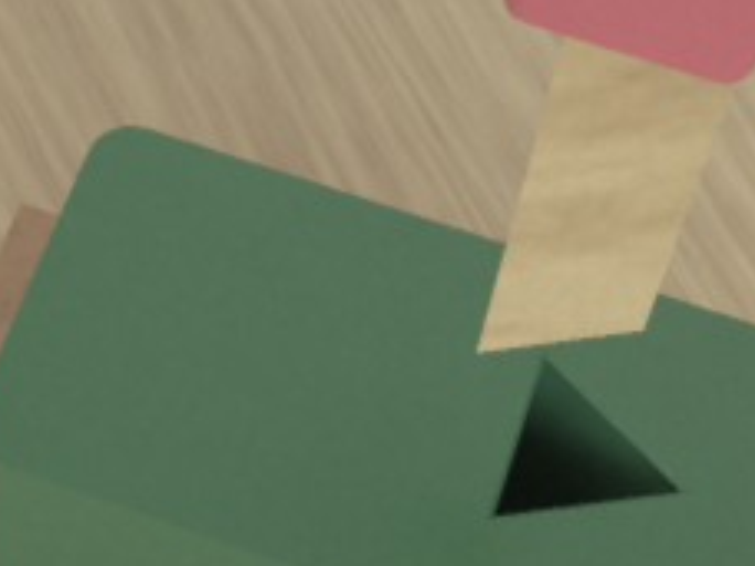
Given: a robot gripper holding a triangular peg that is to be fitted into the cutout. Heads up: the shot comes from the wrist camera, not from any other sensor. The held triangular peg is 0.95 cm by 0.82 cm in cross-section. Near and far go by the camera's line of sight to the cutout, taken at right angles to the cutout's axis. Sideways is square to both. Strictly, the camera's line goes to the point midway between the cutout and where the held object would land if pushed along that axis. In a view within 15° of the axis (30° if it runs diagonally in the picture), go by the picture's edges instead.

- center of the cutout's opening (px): x=573, y=452
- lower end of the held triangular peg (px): x=547, y=299
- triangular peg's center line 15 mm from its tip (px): x=592, y=154

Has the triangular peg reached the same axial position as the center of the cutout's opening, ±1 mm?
no
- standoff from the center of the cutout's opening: 16.2 mm
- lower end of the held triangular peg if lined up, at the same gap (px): x=622, y=324
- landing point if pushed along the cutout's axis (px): x=505, y=429

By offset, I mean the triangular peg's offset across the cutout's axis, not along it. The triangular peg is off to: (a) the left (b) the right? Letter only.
a

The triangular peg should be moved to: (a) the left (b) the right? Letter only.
b
